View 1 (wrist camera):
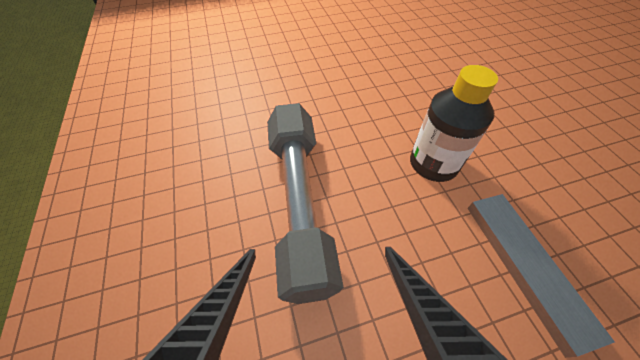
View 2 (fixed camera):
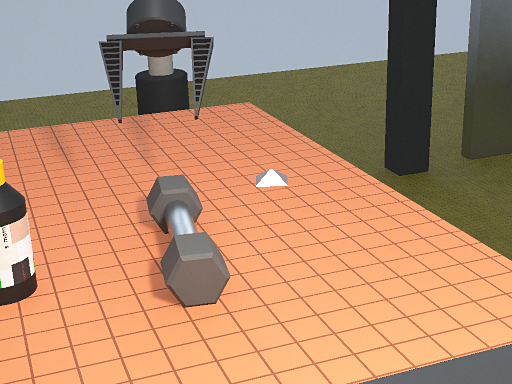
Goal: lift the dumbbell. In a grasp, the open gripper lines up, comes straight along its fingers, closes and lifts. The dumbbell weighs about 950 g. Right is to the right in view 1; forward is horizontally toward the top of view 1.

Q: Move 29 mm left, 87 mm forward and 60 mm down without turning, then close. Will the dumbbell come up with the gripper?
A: No

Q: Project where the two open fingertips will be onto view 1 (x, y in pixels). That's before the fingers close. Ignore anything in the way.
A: [248, 181] and [326, 180]

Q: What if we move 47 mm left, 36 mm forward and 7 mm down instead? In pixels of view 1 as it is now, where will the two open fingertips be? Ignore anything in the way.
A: [188, 201] and [298, 199]

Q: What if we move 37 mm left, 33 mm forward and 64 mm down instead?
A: [229, 241] and [317, 240]

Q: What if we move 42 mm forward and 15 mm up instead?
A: [260, 172] and [380, 170]

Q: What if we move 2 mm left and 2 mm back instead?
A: [251, 257] and [382, 255]

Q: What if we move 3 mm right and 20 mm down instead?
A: [267, 265] and [384, 263]

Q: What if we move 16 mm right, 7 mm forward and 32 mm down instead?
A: [292, 261] and [400, 259]
